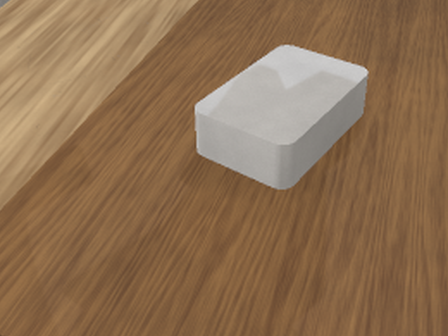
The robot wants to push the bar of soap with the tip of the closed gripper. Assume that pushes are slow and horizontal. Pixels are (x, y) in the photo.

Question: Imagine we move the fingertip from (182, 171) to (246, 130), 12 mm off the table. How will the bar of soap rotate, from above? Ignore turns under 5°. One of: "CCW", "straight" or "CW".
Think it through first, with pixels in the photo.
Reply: In the photo, it goes mostly right.
The center of mass is at (284, 109).
The push's line passes through the center of mass.
Pushing right, through the center of mass, slides it with almost no turn.
Answer: straight
